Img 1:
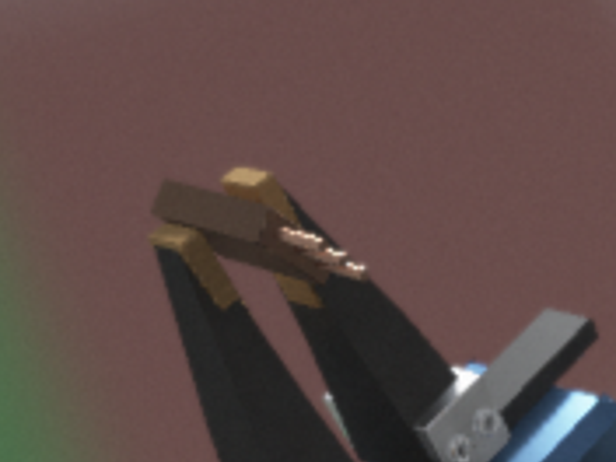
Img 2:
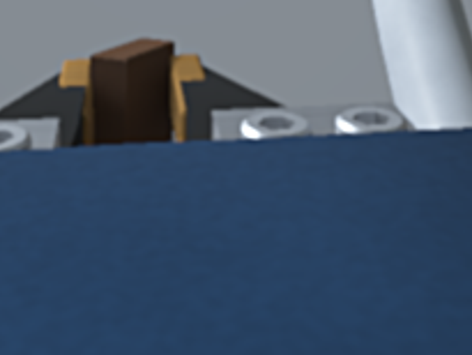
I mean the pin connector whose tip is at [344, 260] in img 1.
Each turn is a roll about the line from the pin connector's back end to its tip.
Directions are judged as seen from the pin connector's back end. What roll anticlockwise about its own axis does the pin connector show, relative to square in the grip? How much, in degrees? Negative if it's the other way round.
-29
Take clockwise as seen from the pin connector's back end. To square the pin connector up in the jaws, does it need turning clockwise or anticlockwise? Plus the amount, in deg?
29 degrees anticlockwise
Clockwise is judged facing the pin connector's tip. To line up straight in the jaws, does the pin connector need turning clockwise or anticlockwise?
clockwise
